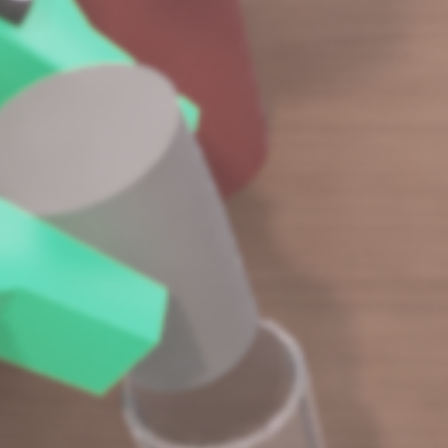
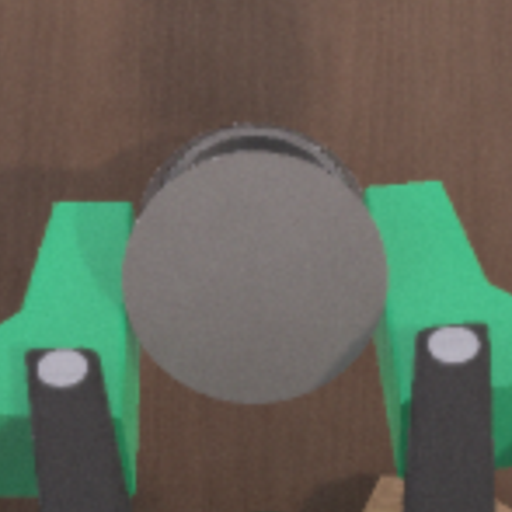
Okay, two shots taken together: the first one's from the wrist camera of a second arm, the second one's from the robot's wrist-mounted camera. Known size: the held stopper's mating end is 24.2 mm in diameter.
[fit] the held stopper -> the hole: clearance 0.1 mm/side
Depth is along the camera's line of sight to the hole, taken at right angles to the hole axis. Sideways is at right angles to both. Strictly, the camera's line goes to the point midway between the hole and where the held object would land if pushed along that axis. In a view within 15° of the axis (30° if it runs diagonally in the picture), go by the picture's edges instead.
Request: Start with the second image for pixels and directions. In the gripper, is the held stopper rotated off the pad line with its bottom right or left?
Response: left

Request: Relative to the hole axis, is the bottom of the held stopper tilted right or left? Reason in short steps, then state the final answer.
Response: Bottom at (243, 239)
30 mm back along its center line: (253, 271)
If it were straight, that would be at (241, 231)
The difference has a component of 12.0 px right
At about 9.98 px/mm, that's 12.0 / 9.98 = 1.2 mm
Its back end leans asin(1.2 / 30) = 2° that way, so its bottom points left
Final answer: left

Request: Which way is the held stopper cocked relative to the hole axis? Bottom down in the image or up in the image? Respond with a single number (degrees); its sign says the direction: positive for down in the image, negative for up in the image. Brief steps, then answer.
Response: Bottom at (243, 239)
30 mm back along its center line: (253, 271)
If it were straight, that would be at (241, 231)
The difference has a component of 39.6 px down in the image
At about 9.55 px/mm, that's 39.6 / 9.55 = 4.1 mm
Its back end leans asin(4.1 / 30) = 8° that way, so its bottom points up in the image
Final answer: -8

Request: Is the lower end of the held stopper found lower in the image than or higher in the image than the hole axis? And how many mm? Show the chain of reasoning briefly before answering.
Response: Bottom at (243, 239), hole at (254, 225)
Gap along the axis ≈ 8.6 mm
Pushed straight in, it lands at (243, 240)
Its miss has a component of 15.4 px down in the image
Scale that way ≈ 7.39 px/mm
Offset = 15.4 / 7.39 = 2.1 mm
Final answer: lower, 2.1 mm

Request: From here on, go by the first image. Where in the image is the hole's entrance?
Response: (213, 380)

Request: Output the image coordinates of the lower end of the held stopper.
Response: (187, 332)

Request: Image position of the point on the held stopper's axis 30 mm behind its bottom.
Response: (96, 172)

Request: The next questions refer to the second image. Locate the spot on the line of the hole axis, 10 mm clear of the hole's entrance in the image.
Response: (254, 222)

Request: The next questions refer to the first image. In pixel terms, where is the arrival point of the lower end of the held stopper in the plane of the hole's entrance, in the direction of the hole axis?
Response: (200, 373)

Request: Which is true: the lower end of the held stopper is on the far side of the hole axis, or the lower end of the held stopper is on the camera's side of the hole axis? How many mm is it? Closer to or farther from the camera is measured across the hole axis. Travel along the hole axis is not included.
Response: far side, 2.1 mm

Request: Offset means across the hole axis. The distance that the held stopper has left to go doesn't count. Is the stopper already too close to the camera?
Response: No
